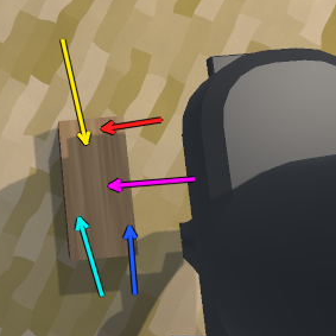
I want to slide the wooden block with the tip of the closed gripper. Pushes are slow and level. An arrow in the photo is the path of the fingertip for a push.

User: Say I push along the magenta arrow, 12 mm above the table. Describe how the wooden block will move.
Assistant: It slides along with almost no turn.
